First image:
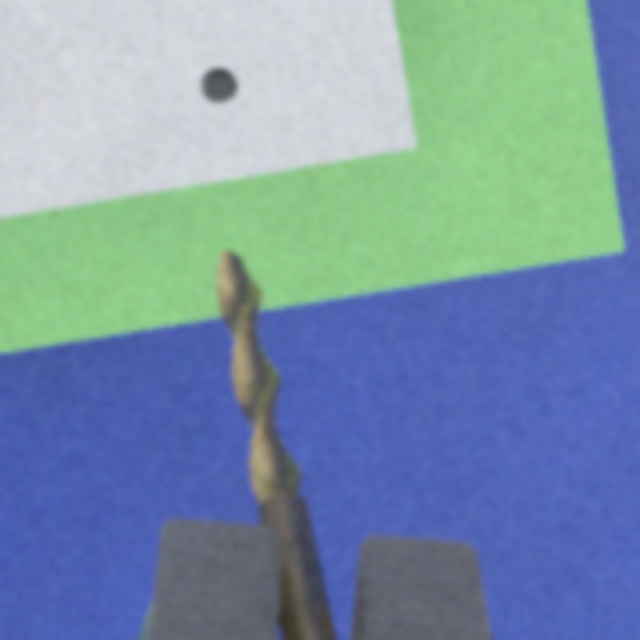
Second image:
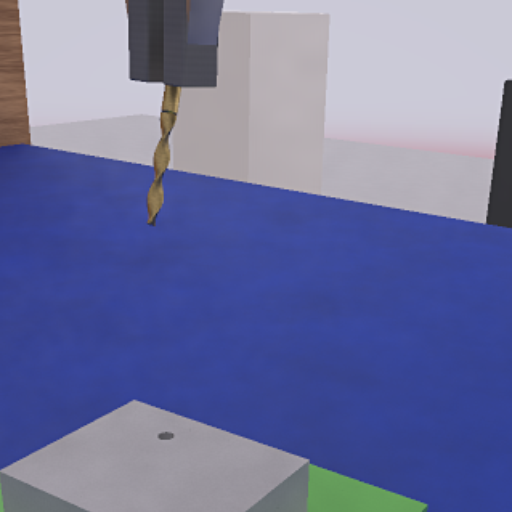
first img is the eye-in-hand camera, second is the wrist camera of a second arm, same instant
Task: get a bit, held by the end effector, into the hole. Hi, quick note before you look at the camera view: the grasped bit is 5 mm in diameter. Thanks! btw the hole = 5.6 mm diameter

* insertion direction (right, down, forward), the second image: [-0.02, 0.91, 0.40]
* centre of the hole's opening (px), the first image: [219, 85]
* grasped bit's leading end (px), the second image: [151, 224]
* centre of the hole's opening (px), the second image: [165, 436]
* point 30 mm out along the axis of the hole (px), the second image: [163, 353]

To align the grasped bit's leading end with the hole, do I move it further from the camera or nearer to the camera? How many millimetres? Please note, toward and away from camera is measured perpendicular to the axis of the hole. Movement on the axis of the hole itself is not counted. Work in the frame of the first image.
0.5 mm further

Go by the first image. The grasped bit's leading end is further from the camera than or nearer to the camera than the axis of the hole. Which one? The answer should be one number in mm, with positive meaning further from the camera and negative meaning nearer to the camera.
-0.5
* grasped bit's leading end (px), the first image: [233, 264]
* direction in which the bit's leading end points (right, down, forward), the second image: [-0.16, 0.99, 0.02]
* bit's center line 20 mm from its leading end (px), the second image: [161, 159]
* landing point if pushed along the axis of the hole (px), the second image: [158, 432]

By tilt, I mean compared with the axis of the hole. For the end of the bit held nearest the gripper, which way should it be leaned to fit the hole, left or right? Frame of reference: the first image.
left

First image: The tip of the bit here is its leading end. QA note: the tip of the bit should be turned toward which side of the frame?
Right
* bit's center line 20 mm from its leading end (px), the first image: [260, 399]
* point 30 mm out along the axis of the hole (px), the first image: [212, 149]

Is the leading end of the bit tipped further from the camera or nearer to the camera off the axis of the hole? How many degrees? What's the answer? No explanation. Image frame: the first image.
21 deg nearer

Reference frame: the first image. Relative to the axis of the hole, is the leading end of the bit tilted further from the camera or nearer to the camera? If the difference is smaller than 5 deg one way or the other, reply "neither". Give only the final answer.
nearer
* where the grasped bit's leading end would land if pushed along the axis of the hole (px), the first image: [244, 84]

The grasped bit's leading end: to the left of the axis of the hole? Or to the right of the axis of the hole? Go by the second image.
left
